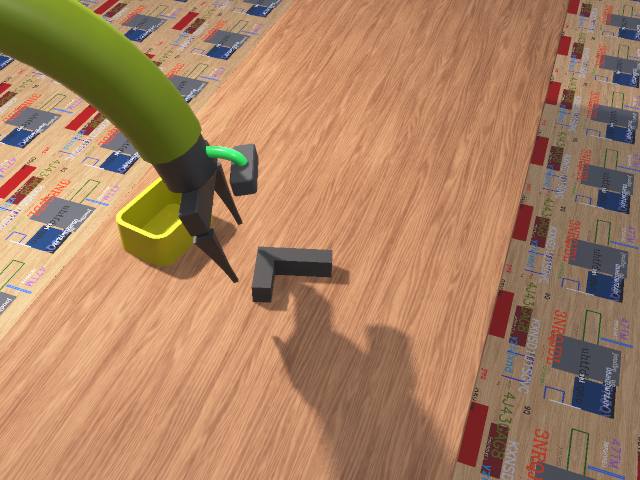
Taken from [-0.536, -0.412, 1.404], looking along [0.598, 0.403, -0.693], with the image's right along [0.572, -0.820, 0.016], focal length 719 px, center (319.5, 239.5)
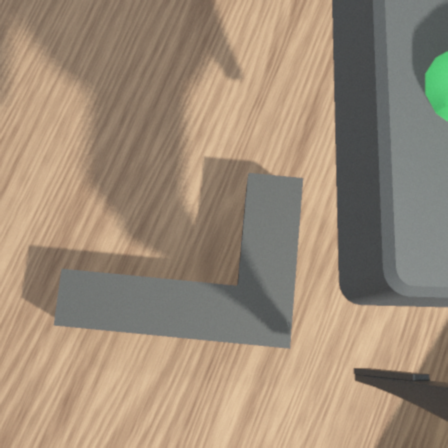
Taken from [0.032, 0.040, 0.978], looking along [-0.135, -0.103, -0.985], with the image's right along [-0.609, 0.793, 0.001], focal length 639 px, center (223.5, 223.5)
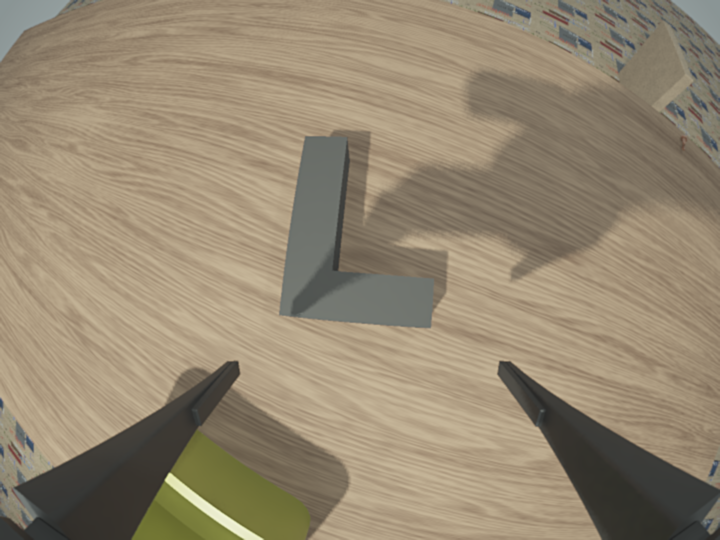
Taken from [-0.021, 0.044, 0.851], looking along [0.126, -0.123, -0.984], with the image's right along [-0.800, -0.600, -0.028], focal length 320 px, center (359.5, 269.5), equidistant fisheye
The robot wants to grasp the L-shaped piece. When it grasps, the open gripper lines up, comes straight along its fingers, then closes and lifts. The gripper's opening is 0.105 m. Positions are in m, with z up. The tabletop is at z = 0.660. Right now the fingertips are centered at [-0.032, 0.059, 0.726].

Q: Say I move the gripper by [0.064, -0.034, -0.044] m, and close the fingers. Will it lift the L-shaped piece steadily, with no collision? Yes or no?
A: Yes

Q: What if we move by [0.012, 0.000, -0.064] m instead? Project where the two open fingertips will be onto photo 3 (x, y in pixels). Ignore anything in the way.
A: [266, 342] and [441, 344]

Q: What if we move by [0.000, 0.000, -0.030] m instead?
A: [263, 360] and [474, 360]

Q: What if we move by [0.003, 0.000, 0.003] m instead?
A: [231, 363] and [494, 364]

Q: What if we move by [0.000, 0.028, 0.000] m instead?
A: [206, 413] and [457, 423]
